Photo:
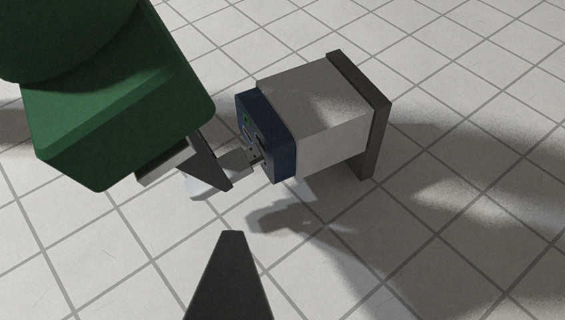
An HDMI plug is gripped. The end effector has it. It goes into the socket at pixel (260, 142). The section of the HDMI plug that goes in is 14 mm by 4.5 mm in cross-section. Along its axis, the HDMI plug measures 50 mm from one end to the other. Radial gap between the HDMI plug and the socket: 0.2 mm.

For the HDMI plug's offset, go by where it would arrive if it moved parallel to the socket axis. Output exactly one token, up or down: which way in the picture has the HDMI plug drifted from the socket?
down
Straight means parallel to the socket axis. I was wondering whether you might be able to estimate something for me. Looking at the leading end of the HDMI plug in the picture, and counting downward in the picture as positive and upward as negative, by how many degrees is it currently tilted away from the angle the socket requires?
-8°
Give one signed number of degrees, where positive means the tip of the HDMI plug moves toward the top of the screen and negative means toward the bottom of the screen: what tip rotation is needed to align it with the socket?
-8
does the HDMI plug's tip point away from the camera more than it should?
no
